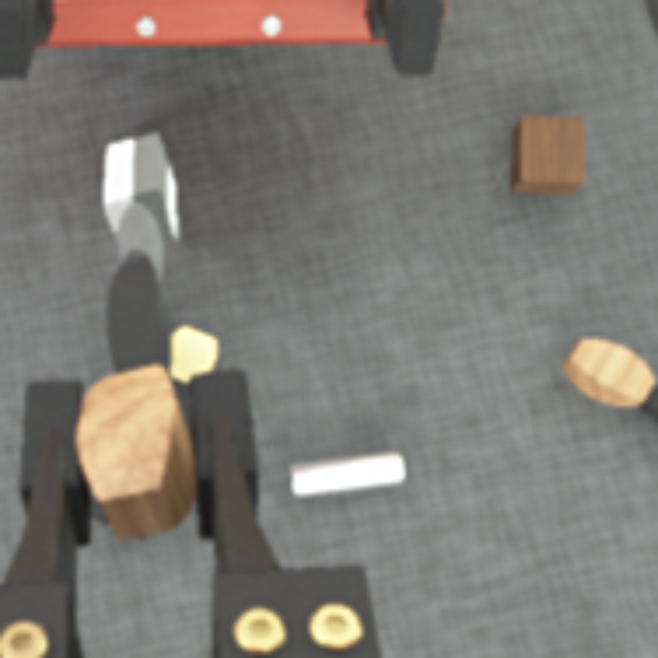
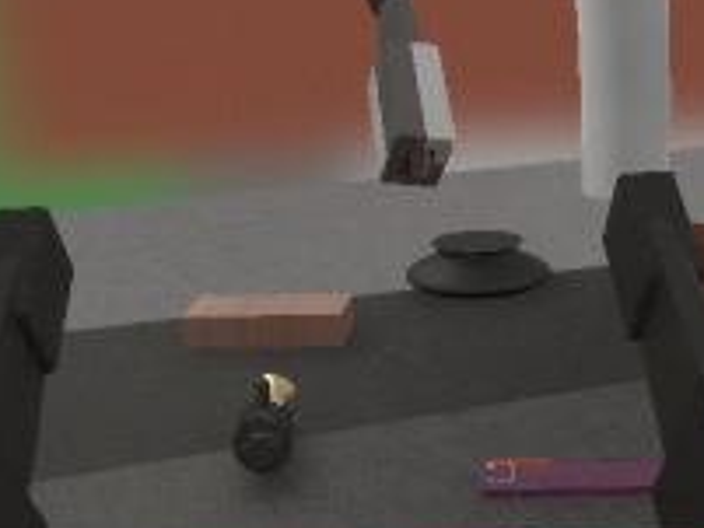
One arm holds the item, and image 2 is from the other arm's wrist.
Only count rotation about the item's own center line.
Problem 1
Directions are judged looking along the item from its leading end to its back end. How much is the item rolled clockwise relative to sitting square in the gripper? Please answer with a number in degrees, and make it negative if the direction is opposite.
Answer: 14

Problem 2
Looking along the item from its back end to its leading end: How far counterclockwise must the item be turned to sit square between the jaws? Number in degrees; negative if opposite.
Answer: -14
